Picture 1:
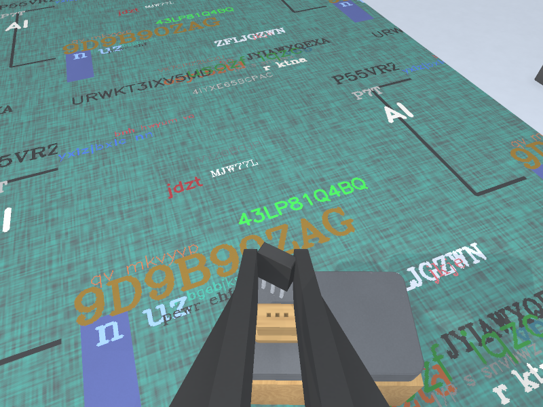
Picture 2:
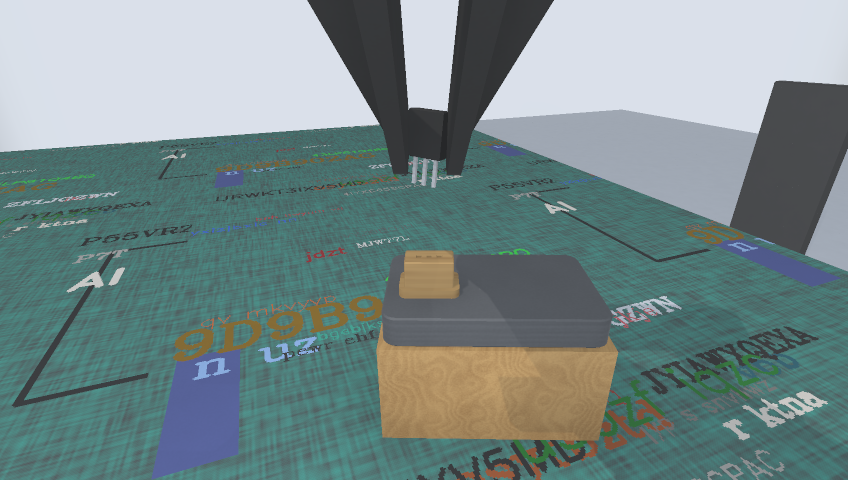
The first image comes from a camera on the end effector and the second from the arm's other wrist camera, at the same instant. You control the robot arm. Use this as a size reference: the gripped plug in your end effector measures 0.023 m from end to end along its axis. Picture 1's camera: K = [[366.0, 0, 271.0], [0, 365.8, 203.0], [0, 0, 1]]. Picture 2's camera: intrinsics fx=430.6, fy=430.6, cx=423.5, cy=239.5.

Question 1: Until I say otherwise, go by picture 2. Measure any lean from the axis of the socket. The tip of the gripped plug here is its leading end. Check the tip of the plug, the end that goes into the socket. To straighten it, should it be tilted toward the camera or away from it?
Away from it
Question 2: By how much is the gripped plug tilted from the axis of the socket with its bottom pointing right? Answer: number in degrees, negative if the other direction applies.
-5
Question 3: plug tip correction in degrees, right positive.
5
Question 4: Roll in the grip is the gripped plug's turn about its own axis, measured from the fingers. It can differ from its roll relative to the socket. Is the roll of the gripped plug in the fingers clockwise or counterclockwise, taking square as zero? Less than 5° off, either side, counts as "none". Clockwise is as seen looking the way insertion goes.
Clockwise
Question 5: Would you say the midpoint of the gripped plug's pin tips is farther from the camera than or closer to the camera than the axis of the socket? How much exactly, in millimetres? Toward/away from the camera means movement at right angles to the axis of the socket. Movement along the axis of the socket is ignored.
2.8 mm closer
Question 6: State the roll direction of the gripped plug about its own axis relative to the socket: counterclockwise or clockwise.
Clockwise
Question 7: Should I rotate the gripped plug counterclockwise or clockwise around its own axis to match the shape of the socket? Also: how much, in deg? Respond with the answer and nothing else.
27° counterclockwise
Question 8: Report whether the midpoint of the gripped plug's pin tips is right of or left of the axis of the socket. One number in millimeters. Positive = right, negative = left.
-1.6
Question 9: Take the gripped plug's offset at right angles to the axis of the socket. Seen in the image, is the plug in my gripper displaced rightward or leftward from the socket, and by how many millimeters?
Leftward, 1.6 mm
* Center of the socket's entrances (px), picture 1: (277, 314)
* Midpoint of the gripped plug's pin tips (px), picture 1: (272, 292)
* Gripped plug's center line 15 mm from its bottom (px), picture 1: (275, 268)
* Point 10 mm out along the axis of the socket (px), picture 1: (277, 304)
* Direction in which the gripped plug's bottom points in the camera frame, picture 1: [-0.07, 0.67, 0.74]
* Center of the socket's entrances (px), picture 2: (429, 256)
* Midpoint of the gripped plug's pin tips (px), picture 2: (423, 185)
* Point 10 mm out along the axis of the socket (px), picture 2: (429, 229)
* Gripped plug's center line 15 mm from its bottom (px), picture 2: (427, 136)
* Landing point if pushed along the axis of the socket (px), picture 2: (424, 259)
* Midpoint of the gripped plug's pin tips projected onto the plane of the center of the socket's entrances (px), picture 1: (273, 321)
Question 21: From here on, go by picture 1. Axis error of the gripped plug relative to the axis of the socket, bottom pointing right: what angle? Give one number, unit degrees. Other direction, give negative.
-5
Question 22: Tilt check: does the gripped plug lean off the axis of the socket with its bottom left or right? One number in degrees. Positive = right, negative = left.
-5
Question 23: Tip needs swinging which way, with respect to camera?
Away from the camera.
